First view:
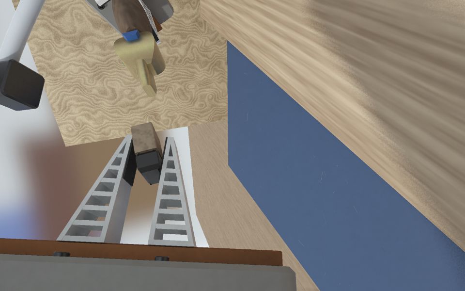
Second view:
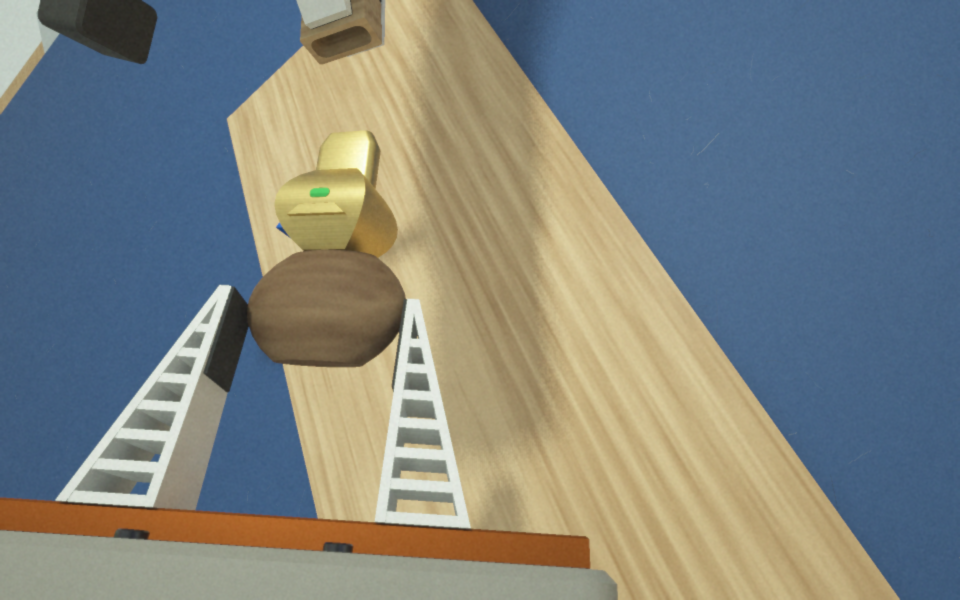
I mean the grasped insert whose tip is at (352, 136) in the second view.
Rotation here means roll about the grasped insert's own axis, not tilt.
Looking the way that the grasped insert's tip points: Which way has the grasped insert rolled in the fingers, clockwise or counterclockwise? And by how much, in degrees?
Counterclockwise, 14°

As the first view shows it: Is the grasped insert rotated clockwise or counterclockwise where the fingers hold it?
Clockwise

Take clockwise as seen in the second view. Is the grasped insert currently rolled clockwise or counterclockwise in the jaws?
Counterclockwise

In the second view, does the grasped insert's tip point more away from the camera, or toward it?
Away
